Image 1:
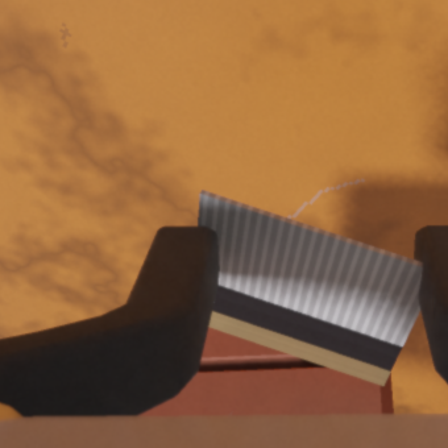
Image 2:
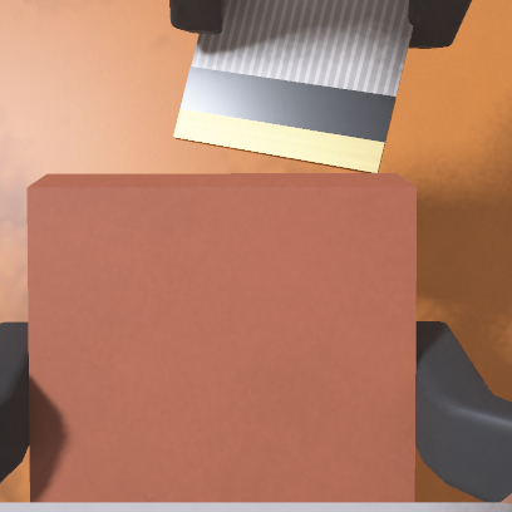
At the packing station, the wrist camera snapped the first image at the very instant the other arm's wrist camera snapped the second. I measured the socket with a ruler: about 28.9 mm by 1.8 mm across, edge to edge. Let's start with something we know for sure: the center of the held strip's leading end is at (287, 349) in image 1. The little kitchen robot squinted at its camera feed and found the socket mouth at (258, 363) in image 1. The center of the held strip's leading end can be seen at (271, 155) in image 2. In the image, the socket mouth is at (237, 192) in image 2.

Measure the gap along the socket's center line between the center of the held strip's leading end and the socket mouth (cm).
0.48 cm

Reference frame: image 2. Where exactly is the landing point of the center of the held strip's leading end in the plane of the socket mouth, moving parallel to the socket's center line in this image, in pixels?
(271, 191)

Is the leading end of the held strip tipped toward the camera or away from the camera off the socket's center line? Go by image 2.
Toward

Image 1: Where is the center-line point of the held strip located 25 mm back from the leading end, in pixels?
(318, 234)

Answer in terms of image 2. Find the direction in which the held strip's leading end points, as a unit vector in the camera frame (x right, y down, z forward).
[-0.24, 0.97, 0.00]

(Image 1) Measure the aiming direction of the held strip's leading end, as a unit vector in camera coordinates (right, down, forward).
[-0.19, 0.66, 0.73]

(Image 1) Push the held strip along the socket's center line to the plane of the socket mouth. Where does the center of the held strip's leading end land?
(290, 366)

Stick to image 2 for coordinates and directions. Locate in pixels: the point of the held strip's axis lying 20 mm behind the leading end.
(307, 9)

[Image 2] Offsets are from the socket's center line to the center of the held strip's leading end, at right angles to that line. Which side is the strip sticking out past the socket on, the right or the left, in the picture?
right

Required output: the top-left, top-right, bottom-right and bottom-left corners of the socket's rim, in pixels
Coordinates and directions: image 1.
(159, 361), (359, 353), (360, 364), (158, 372)

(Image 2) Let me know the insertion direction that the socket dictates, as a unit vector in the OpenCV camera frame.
[0.00, 1.00, 0.03]

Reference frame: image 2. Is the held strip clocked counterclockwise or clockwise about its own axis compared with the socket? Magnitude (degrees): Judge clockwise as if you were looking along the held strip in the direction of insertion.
Clockwise, 16°

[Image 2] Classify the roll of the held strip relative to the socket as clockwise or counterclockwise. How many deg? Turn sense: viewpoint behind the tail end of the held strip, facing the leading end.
Clockwise, 16°

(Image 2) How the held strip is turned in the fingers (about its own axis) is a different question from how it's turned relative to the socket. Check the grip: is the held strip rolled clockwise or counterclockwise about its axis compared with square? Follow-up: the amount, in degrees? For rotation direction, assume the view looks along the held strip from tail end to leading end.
Clockwise, 16°

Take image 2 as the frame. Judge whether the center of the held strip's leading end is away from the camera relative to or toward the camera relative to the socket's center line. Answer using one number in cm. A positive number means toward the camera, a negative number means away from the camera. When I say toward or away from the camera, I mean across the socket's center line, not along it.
0.06

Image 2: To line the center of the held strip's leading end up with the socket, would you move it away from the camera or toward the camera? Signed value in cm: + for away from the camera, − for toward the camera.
0.06

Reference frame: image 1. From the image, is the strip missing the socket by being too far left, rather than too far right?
No

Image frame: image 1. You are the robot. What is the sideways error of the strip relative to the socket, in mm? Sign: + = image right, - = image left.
+4.3 mm
